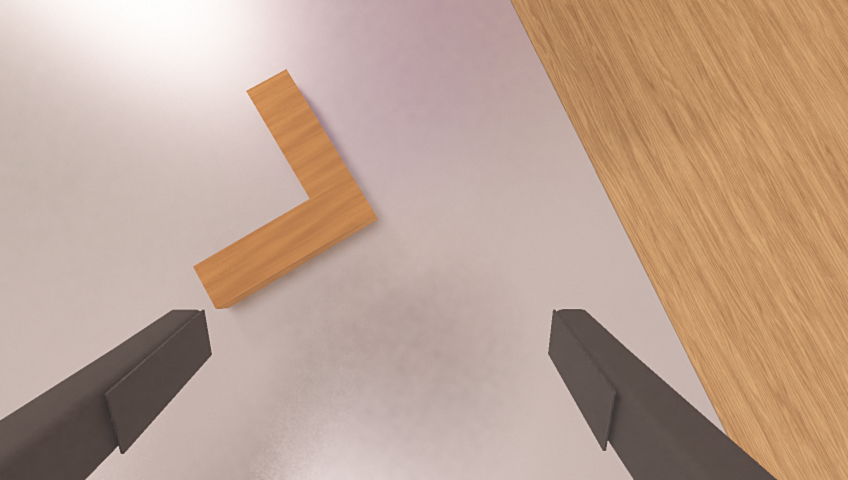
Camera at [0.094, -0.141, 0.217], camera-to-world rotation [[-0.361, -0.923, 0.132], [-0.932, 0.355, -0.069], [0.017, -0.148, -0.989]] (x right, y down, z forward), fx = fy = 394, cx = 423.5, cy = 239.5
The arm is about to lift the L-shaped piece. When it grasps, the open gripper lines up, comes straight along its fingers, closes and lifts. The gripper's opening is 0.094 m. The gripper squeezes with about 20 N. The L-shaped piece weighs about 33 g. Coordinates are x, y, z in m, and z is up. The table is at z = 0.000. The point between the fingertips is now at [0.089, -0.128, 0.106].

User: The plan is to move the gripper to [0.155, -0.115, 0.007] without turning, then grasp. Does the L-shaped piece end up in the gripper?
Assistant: Yes

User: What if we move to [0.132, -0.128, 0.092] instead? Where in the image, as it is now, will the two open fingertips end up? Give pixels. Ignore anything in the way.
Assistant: [192, 202] and [483, 203]

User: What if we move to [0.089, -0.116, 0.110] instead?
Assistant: [155, 350] and [514, 350]

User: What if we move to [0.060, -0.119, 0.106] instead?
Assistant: [205, 452] and [561, 449]

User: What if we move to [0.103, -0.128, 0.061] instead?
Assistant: [258, 289] and [498, 289]

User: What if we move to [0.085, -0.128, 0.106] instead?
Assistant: [213, 347] and [556, 346]

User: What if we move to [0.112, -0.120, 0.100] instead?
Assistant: [172, 267] and [488, 268]

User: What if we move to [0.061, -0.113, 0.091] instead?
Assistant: [213, 437] and [527, 435]

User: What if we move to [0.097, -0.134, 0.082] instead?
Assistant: [256, 299] and [533, 299]
